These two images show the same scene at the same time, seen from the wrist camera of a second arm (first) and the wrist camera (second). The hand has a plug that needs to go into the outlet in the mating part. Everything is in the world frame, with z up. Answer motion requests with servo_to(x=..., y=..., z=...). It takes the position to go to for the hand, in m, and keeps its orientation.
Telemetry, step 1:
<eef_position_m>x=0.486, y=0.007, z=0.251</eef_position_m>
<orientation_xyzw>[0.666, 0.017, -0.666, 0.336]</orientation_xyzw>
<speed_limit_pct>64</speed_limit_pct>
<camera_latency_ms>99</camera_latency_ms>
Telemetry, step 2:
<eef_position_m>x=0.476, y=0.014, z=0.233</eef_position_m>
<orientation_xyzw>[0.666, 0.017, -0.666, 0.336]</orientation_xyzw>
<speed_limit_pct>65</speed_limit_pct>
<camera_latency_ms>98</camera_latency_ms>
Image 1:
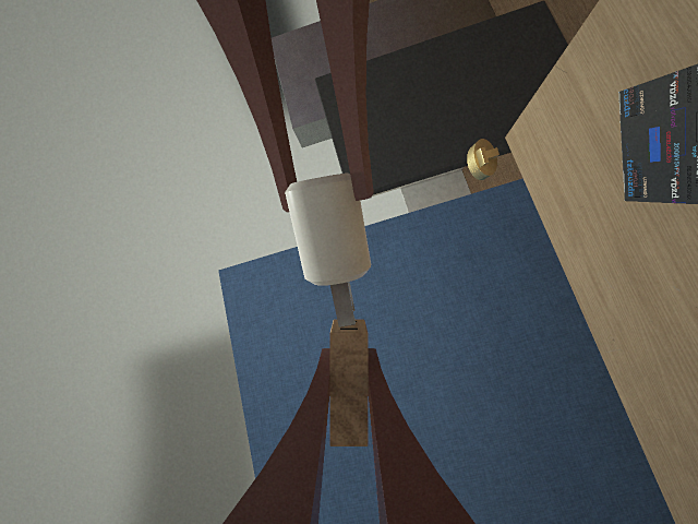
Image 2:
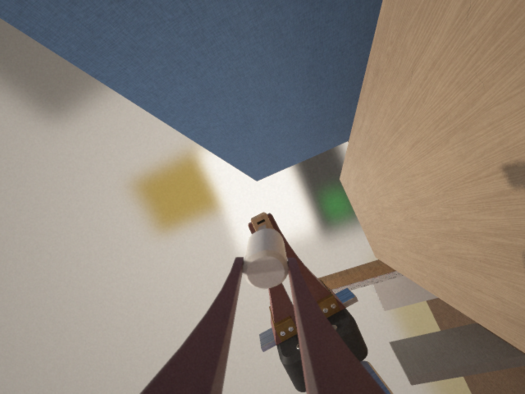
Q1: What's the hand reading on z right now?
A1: 0.233
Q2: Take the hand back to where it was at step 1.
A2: servo_to(x=0.486, y=0.007, z=0.251)
